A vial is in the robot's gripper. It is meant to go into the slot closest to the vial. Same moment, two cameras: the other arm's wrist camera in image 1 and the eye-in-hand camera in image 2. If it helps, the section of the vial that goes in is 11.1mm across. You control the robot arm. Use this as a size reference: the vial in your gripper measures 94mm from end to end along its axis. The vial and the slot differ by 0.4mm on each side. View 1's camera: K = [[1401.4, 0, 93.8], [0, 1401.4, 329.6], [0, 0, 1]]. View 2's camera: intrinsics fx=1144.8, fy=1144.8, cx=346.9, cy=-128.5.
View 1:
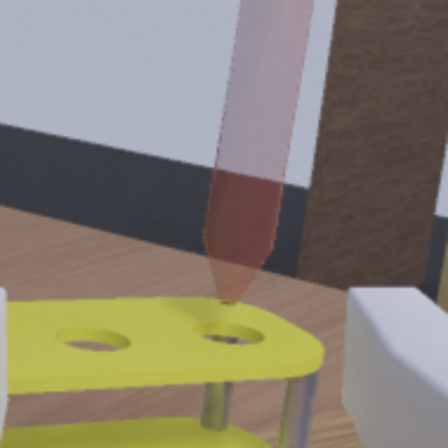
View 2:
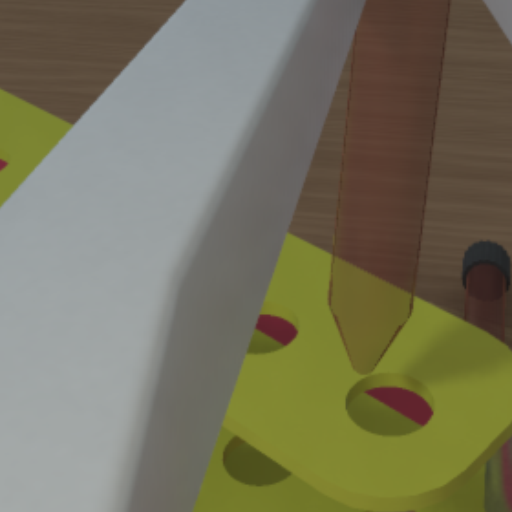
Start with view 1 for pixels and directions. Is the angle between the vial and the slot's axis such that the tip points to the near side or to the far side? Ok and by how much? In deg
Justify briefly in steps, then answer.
If it were straight, the vial would be seen about 75° from end-on
It's seen about 80° from end-on
Its tail end leans 80 - 75 = 5° to the far side, so its tip points to the near side
Answer: near side, 5 deg

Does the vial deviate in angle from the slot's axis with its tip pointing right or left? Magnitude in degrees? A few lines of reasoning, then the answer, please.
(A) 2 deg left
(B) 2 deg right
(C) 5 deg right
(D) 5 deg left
Tip at (227, 303)
30 mm back along its center line: (258, 116)
If it were straight, that would be at (252, 117)
The difference has a component of 6.1 px right
At about 6.47 px/mm, that's 6.1 / 6.47 = 0.9 mm
Its tail end leans asin(0.9 / 30) = 2° that way, so its tip points left
Answer: A

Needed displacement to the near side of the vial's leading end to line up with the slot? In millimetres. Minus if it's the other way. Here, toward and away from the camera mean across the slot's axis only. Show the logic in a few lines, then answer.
View 1: tip at (227, 303), slot at (228, 333)
View 2: tip at (363, 367), slot at (389, 403)
Let g be the gap along the axis, d the offset away from view 1's camera, and s the offset to the right in view 1
s ≈ -0.8 mm
In view 1 it looks 4.7 mm out along the axis: 0.96 g + 0.28 d = 4.7
In view 2 it looks -3.6 mm across the axis (right is positive): 0.93 d + 0.36 s = -3.6
Solving: g = 5.9 mm, d = -3.6 mm
Answer: -3.6
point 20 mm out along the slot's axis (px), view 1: (244, 214)
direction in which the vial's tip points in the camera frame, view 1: [-0.14, 0.97, 0.21]
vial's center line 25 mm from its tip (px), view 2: (381, 201)
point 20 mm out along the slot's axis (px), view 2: (391, 273)
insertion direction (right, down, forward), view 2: [0.00, 0.96, 0.27]
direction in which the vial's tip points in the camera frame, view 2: [-0.09, 0.96, 0.27]
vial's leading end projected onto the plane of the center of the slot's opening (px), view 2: (362, 405)
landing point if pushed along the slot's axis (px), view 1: (223, 338)
